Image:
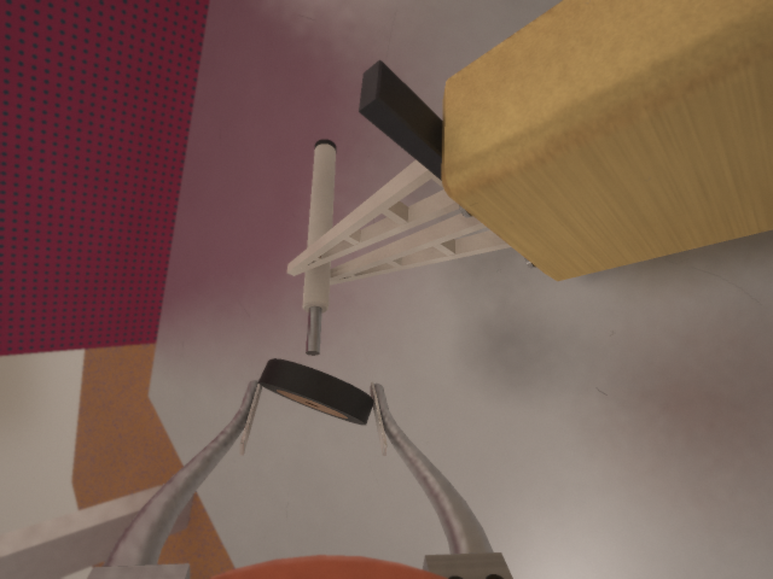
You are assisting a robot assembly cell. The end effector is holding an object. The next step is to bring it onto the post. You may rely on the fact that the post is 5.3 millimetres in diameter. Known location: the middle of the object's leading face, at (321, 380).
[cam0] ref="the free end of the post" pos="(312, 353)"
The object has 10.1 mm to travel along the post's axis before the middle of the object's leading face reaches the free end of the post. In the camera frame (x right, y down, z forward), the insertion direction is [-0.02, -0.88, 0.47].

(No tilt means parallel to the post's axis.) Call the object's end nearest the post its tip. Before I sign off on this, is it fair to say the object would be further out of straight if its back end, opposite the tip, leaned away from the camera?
Yes

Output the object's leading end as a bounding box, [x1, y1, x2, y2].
[269, 357, 374, 401]

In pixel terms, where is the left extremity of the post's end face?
(305, 353)

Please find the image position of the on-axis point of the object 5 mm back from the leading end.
(316, 393)

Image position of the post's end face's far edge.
(312, 355)

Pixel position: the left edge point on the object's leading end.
(269, 360)

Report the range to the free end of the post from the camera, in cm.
16.0 cm

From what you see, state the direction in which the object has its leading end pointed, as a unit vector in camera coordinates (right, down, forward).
[0.34, -0.87, 0.37]

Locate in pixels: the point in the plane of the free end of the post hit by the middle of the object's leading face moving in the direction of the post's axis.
(323, 354)

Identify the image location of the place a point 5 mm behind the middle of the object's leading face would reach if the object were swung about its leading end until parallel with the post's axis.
(321, 394)
